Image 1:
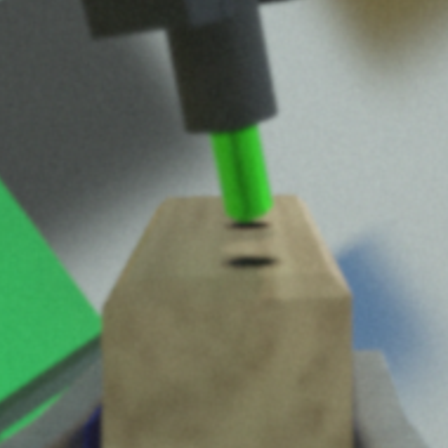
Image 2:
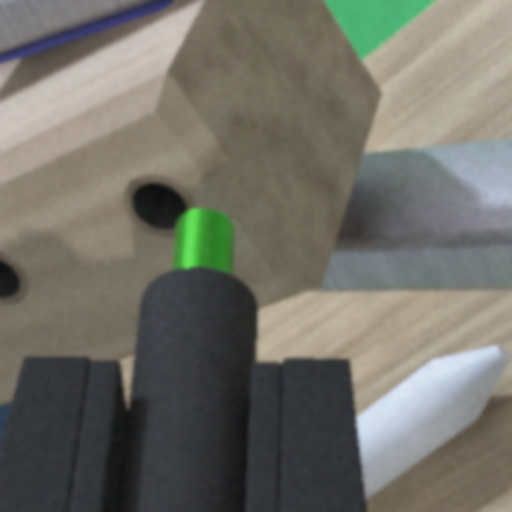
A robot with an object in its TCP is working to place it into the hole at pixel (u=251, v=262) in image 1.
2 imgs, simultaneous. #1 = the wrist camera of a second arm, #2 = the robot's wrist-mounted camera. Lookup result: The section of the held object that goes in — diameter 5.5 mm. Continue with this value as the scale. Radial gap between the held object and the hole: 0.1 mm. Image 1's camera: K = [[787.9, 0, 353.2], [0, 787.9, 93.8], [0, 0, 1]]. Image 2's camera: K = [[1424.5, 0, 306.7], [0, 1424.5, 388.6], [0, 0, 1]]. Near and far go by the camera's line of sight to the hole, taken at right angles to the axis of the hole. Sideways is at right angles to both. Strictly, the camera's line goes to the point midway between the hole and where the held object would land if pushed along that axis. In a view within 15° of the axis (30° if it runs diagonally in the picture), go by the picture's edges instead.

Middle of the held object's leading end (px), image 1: [250, 215]
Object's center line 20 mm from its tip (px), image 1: [216, 40]
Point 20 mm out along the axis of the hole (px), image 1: [250, 99]
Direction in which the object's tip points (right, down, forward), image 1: [0.16, 0.97, 0.18]
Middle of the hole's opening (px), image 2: [159, 206]
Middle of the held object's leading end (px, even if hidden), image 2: [206, 224]
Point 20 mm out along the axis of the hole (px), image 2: [97, 336]
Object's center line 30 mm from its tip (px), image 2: [186, 481]
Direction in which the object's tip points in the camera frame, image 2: [0.01, -0.75, 0.66]
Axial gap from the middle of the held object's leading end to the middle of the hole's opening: 7.3 mm
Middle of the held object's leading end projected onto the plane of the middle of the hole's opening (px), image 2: [225, 180]
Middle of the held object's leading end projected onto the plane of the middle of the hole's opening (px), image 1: [250, 279]
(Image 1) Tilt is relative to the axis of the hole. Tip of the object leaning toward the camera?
No
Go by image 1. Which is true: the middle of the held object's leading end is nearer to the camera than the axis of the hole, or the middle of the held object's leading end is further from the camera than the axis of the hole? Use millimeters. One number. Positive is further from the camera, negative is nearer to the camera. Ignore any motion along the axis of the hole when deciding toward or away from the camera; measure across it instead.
-8.0
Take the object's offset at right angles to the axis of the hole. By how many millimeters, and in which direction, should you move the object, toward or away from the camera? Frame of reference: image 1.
8.0 mm away from the camera
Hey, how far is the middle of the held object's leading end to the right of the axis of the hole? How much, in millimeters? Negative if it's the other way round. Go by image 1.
-0.1
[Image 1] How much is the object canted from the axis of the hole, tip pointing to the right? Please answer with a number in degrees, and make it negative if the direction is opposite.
10
